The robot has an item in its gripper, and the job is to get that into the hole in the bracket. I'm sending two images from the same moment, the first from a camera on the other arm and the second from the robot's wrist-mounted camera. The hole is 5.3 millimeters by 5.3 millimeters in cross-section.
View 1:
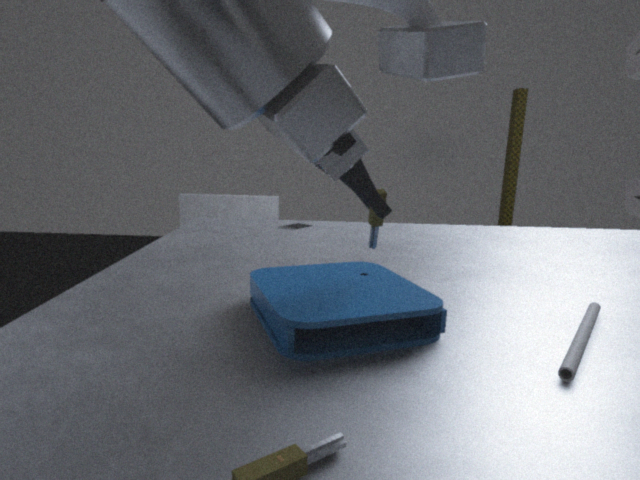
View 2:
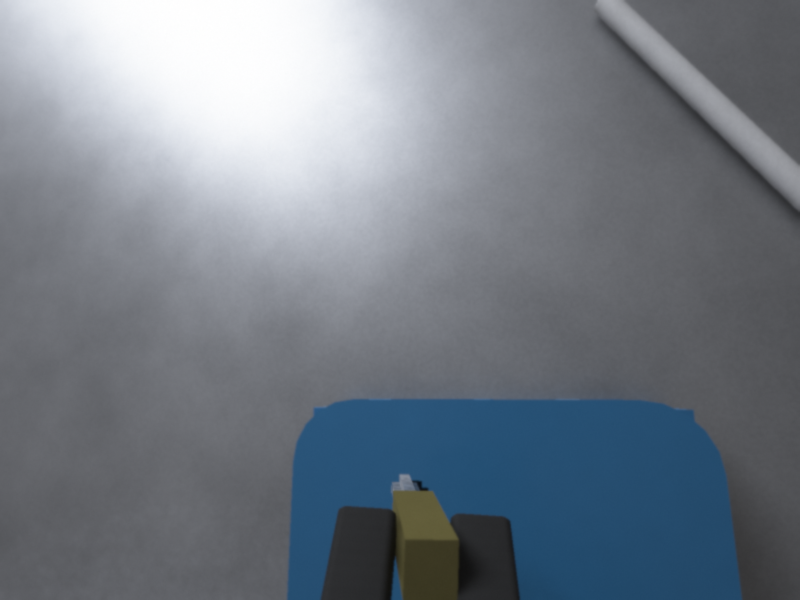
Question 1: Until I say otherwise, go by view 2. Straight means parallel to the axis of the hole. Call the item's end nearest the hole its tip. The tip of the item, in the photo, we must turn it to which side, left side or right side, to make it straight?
right
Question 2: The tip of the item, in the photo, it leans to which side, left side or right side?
left
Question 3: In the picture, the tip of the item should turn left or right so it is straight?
right
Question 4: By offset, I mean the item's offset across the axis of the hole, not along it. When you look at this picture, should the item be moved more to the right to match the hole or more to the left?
left
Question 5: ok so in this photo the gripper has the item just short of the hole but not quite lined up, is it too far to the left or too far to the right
too far to the right
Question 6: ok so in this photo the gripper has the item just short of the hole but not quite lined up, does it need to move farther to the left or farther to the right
farther to the left
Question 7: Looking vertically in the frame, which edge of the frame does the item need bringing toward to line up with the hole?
The bottom edge
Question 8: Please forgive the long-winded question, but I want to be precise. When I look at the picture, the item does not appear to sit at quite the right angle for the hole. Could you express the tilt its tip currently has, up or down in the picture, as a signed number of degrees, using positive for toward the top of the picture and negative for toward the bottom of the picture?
+5°
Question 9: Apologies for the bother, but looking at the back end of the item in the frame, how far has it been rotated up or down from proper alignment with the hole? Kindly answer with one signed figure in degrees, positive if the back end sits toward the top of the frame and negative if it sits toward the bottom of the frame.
-5°
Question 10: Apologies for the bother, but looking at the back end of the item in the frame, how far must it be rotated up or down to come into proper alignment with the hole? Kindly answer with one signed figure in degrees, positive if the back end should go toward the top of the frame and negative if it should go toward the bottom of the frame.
+5°
